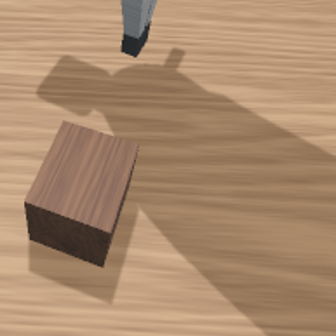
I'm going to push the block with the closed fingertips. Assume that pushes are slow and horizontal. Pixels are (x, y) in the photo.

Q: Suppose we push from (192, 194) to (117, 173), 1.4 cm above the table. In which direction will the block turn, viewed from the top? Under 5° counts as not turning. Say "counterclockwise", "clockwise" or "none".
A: counterclockwise
